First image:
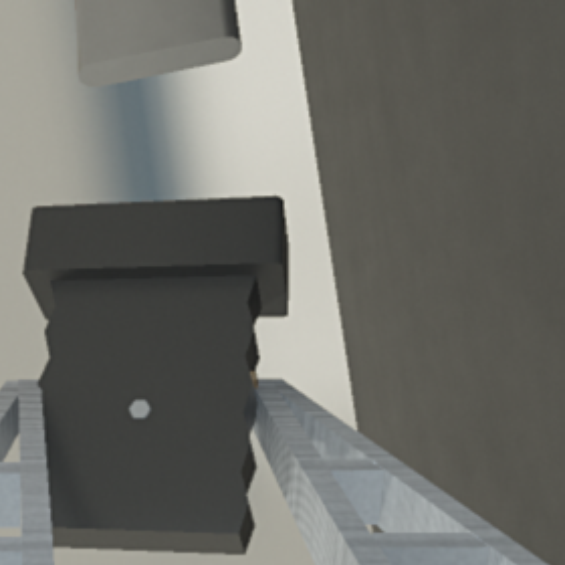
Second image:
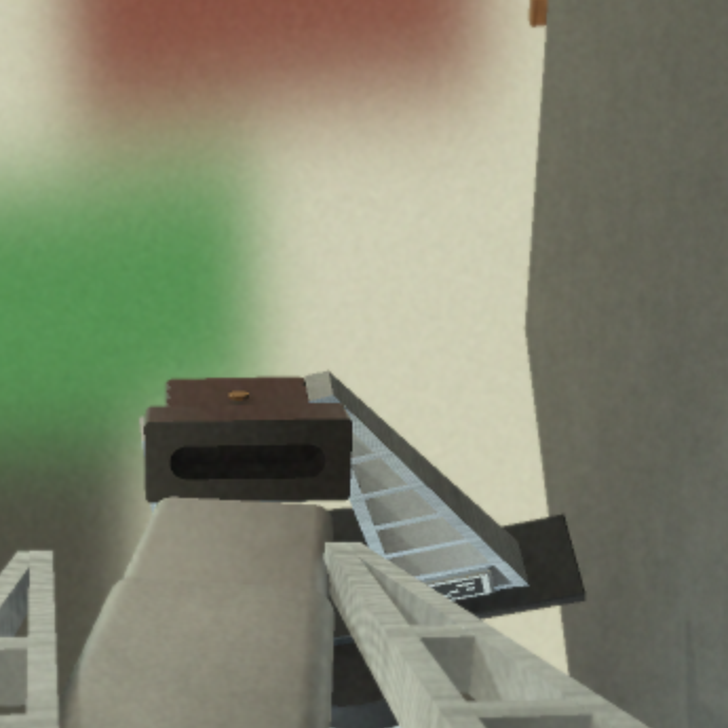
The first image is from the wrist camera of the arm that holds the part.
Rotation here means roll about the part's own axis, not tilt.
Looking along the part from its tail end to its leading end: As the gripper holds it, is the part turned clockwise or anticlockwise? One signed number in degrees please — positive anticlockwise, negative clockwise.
15

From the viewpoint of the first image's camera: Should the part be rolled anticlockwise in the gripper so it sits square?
No

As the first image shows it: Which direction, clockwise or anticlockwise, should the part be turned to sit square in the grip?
Clockwise

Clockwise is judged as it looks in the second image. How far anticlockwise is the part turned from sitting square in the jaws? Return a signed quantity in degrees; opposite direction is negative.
-15

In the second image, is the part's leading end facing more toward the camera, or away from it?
Toward
